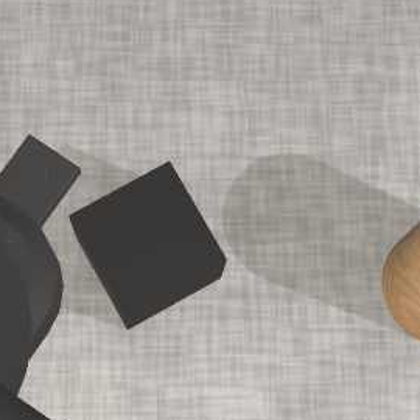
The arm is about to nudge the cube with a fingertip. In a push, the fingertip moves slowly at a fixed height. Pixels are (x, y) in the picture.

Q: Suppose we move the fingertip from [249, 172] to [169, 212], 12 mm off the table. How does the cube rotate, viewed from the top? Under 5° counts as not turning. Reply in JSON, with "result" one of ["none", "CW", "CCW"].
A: {"result": "CCW"}

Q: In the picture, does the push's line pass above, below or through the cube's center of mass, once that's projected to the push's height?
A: Above it

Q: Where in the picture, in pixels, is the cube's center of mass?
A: [147, 248]

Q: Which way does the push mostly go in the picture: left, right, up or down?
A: left
